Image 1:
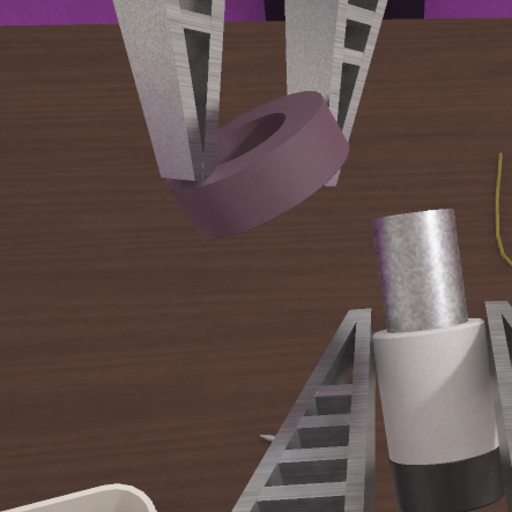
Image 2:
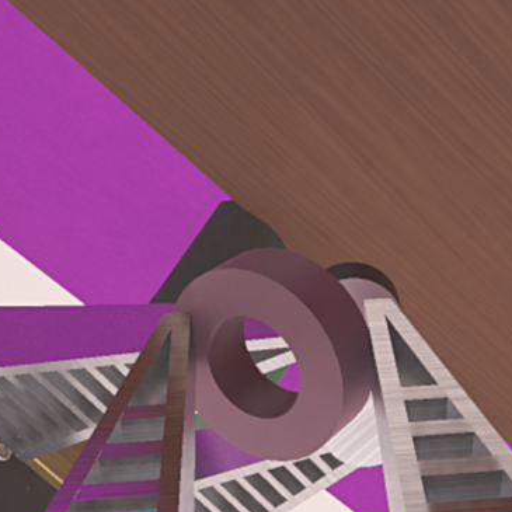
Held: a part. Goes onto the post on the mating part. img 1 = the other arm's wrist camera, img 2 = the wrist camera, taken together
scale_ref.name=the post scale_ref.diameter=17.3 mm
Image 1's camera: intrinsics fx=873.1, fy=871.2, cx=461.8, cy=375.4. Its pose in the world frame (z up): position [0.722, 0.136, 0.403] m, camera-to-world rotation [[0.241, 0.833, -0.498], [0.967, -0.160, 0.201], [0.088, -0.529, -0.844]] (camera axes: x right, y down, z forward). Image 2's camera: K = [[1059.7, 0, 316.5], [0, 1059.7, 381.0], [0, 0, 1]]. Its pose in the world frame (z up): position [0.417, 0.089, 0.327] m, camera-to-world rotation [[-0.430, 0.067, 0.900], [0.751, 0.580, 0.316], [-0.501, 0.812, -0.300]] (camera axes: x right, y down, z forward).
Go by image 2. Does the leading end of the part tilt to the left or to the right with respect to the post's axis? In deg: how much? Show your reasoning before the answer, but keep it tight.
Leading end at (288, 343)
10 mm back along its center line: (256, 365)
If it were straight, that would be at (287, 368)
The difference has a component of 31.6 px to the left
At about 5.83 px/mm, that's 31.6 / 5.83 = 5.4 mm
Its tail end leans asin(5.4 / 10) = 33° that way, so its leading end points to the right
Final answer: Right, 33°
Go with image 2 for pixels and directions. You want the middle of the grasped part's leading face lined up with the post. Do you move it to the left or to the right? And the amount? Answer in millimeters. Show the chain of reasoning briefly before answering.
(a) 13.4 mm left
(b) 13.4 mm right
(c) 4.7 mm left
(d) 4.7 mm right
Leading end at (288, 343), post at (365, 429)
Gap along the axis ≈ 9.7 mm
Pushed straight on, it lands at (288, 321)
Its miss has a component of 69.9 px to the left
Scale that way ≈ 5.2 px/mm
Offset = 69.9 / 5.2 = 13.4 mm
Final answer: b
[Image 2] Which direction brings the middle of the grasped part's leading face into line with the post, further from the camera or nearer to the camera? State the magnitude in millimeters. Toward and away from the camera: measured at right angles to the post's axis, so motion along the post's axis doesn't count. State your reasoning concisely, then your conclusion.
Image 2: leading end at (288, 343), post at (365, 429)
Image 1: leading end at (273, 186), post at (412, 214)
Let g be the gap along the axis, d the offset away from image 2's camera, and s the offset to the right in image 2
s ≈ -13.4 mm
In image 2 it looks -17.0 mm out along the axis: 0.5 g + 0.86 d + 0.06 s = -17.0
In image 1 it looks 9.5 mm out along the axis: 1.0 g + 0.03 d - 0.04 s = 9.5
Solving: g = 9.7 mm, d = -24.5 mm
Final answer: Further, 24.5 mm
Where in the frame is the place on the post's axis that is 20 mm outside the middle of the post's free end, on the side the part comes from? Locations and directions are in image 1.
(398, 115)
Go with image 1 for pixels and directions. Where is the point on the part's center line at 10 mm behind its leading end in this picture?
(247, 144)
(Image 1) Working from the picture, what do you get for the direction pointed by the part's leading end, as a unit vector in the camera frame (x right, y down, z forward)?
[0.41, 0.72, 0.56]
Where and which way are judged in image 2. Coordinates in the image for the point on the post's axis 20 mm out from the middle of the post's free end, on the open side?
(372, 484)
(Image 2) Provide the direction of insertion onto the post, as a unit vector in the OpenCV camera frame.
[-0.02, -0.46, 0.89]
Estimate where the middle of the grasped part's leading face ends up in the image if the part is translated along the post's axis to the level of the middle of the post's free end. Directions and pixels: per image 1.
(280, 232)
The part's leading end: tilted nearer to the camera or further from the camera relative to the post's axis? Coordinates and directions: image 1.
Further
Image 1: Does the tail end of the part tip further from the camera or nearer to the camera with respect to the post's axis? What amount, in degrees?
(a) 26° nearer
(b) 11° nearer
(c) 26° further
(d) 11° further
a
